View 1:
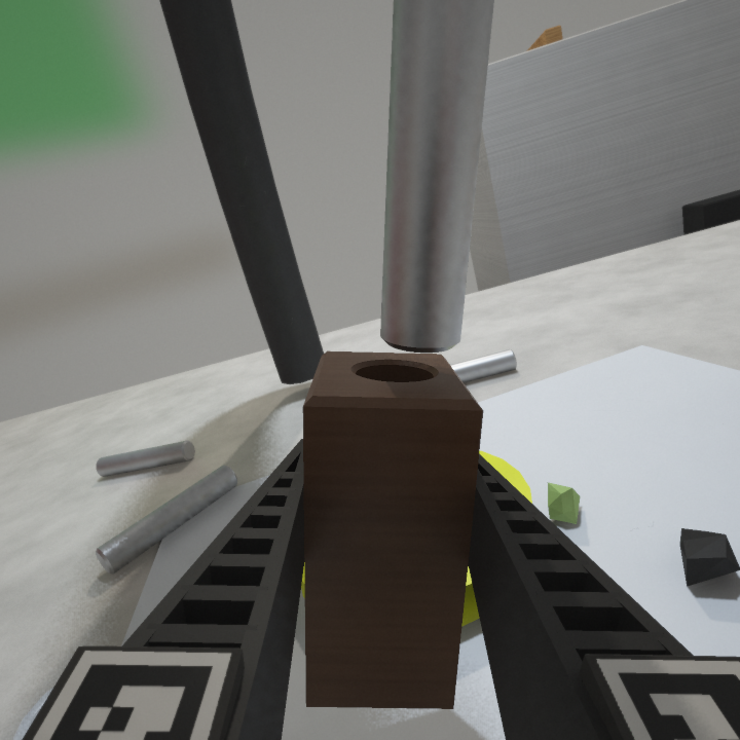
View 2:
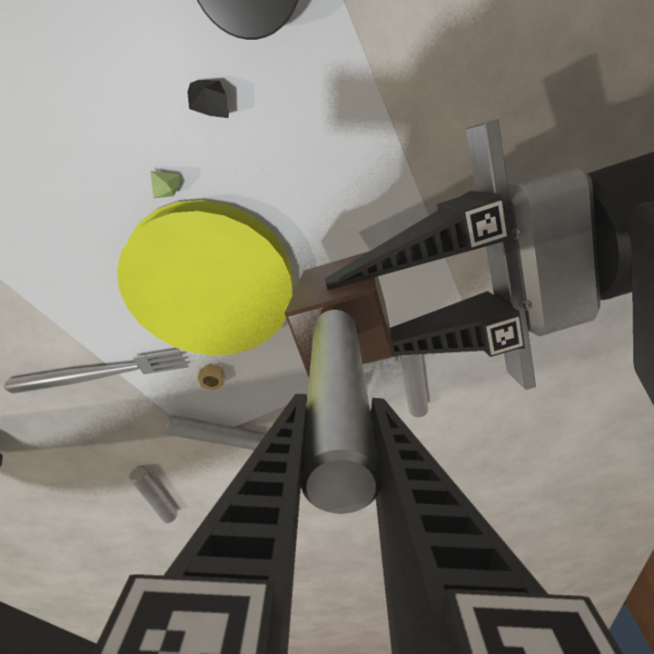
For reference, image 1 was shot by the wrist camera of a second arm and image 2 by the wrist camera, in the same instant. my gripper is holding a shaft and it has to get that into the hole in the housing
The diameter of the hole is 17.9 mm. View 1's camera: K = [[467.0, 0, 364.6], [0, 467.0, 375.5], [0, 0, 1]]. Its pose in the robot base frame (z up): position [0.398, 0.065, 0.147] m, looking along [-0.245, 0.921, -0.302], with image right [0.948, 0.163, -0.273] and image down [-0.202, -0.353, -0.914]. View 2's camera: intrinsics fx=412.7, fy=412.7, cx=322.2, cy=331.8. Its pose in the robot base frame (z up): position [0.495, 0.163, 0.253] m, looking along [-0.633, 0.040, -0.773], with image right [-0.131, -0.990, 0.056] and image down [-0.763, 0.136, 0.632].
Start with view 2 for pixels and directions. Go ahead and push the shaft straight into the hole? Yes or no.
No. Swing the shaft's tail end 3.6° left, pivoting on its tip. Shift the shaft 1 mm right and 5 mm to the far side. Then guide it straight in.
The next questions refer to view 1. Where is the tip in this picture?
(419, 343)
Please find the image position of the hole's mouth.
(394, 369)
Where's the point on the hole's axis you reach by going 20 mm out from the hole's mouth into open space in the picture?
(398, 281)
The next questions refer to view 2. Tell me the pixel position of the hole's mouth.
(336, 334)
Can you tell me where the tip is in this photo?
(334, 328)
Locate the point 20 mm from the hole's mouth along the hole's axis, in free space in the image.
(333, 354)
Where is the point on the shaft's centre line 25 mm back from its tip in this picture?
(335, 354)
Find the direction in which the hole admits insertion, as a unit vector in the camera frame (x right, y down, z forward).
[0.08, -0.40, 0.91]
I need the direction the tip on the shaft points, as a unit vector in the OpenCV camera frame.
[0.01, -0.38, 0.93]
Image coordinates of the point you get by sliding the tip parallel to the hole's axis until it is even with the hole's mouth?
(335, 322)
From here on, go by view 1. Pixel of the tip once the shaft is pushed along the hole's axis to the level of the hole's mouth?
(418, 371)
